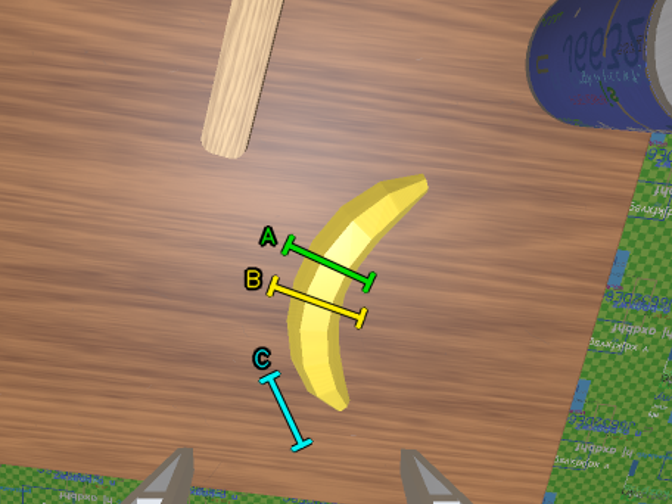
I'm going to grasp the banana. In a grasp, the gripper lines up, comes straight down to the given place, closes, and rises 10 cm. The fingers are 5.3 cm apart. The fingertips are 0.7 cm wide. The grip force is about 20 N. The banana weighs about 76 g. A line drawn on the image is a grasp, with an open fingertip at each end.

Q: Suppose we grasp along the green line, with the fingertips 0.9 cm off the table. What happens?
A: It's held firmly, and lifts cleanly.
